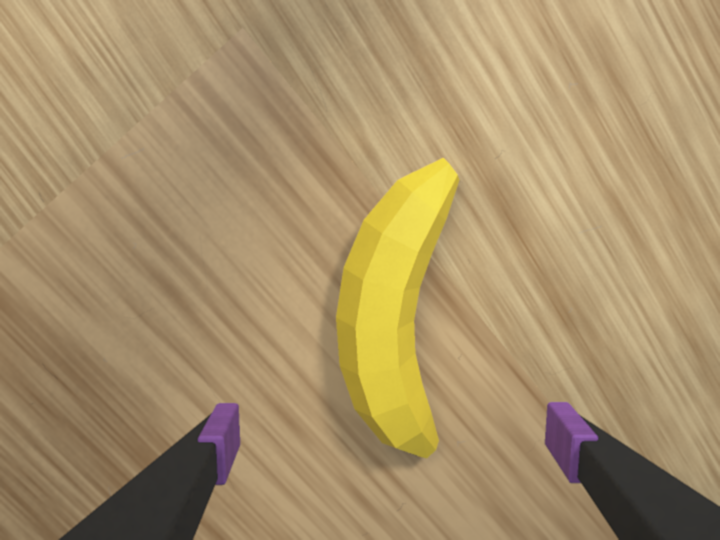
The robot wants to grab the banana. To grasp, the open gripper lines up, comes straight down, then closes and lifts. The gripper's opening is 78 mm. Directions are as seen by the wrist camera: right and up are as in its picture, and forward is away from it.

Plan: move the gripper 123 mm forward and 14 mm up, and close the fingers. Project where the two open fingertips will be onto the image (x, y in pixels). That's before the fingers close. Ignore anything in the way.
(293, 324) and (461, 324)

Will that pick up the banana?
Yes

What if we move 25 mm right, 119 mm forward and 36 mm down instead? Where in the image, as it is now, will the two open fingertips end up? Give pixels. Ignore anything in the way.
(348, 434) and (518, 433)

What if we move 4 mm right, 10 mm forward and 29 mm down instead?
(262, 522) and (548, 520)
